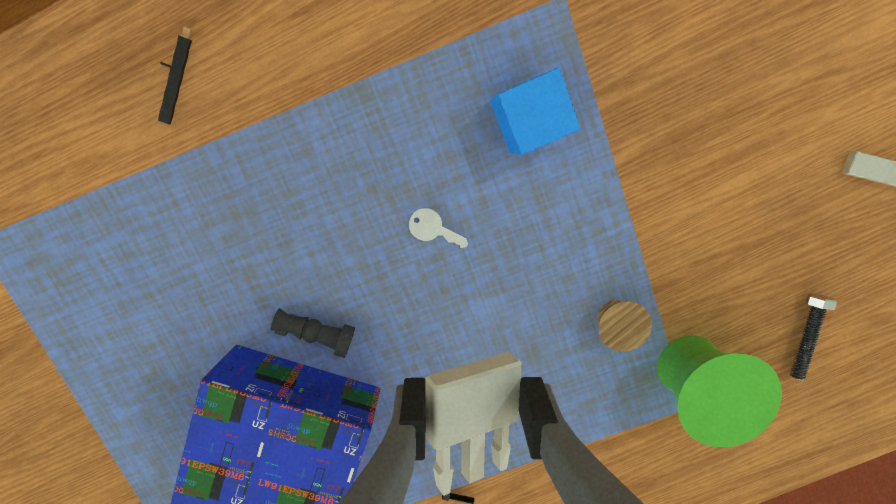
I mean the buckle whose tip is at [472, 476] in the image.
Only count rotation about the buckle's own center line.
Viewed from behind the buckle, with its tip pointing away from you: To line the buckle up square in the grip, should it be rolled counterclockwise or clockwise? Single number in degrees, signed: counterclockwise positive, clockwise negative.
-27
